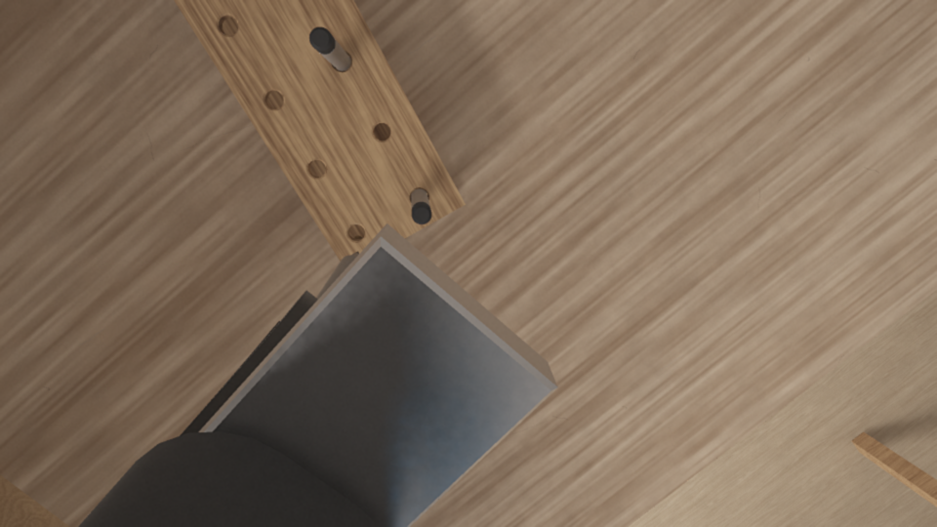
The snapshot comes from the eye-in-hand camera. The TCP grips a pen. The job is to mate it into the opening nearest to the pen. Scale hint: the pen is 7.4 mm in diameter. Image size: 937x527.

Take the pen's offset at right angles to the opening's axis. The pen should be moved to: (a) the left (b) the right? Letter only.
a
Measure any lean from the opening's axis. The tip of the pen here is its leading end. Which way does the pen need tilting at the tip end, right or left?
Left
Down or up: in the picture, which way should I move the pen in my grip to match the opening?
up
